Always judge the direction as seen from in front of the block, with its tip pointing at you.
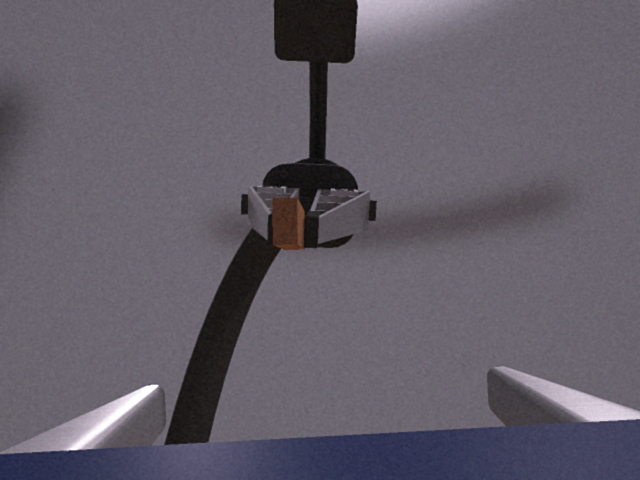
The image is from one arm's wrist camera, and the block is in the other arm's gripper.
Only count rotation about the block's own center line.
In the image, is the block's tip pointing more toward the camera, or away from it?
toward
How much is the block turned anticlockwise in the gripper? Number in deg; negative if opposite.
4
